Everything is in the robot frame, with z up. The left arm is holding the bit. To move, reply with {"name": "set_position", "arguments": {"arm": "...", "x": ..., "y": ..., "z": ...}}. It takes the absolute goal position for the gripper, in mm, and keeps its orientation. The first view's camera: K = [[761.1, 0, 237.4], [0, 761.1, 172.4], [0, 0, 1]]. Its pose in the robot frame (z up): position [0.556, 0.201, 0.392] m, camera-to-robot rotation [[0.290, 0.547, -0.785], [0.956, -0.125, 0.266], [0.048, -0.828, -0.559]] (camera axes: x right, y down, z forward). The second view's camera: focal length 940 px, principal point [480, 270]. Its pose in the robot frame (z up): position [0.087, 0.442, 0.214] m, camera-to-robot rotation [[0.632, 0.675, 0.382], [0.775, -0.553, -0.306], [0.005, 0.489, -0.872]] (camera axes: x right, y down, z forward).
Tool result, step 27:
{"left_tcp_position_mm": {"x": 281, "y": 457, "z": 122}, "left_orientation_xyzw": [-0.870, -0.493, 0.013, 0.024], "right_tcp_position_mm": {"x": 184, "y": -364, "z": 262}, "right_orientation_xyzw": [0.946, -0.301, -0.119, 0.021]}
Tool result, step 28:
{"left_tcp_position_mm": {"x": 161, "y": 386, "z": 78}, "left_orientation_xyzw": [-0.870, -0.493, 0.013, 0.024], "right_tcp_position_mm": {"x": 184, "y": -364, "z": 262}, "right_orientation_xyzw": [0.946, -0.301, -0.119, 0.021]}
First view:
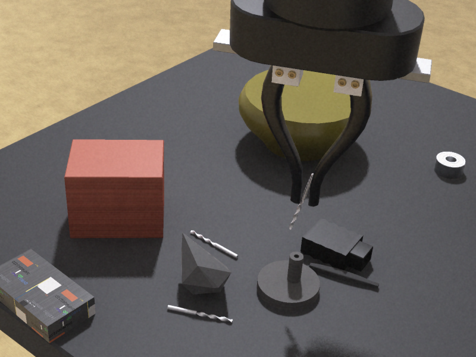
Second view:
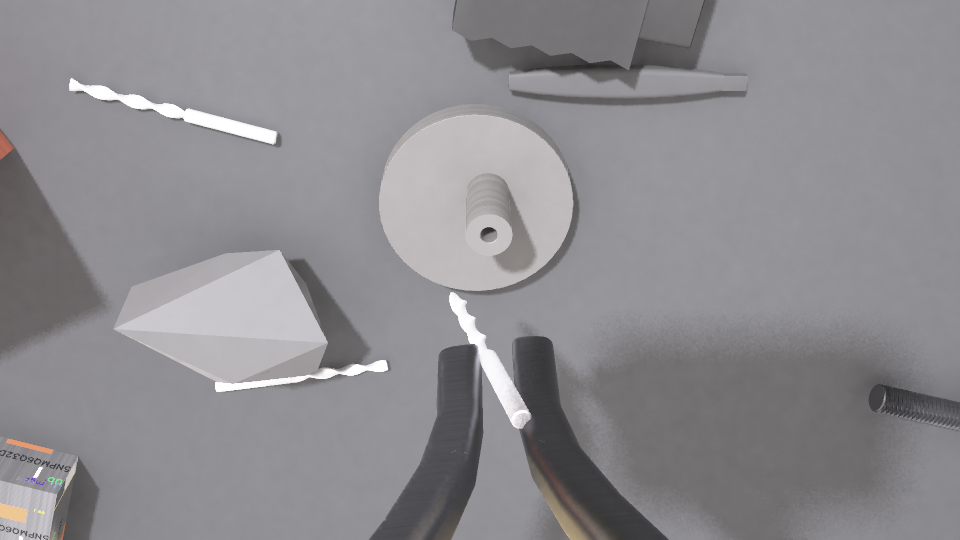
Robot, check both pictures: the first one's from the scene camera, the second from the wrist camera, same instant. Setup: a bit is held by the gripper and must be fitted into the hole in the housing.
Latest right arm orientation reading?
[0.946, -0.301, -0.119, 0.021]

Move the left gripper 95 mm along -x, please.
{"name": "set_position", "arguments": {"arm": "left", "x": 66, "y": 386, "z": 78}}

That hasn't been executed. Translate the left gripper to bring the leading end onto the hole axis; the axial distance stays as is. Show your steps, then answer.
Now at {"x": 161, "y": 386, "z": 78}
Move by {"x": 3, "y": 6, "z": 0}
x: 161 + 3 = 164
y: 386 + 6 = 392
z: 78 + 0 = 78
So: {"name": "set_position", "arguments": {"arm": "left", "x": 164, "y": 392, "z": 78}}
